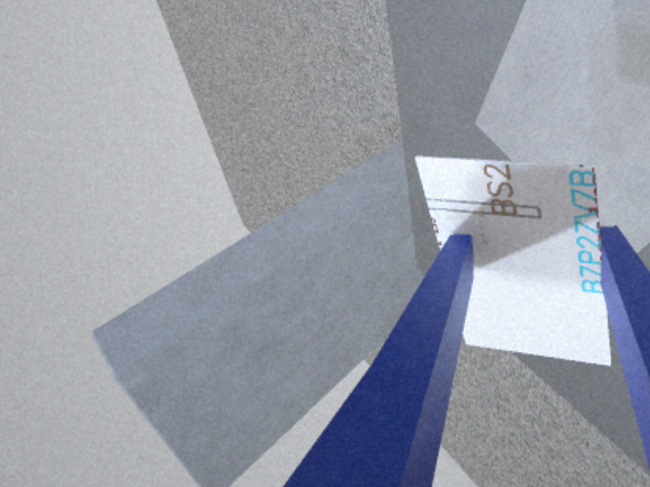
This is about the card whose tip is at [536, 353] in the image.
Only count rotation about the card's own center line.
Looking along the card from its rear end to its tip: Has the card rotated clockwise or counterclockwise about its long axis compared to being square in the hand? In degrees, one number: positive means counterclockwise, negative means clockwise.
-16
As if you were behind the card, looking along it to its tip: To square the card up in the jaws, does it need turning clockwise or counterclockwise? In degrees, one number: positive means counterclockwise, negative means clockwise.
16
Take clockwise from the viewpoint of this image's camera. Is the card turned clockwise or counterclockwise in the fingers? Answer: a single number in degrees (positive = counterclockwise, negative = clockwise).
-16
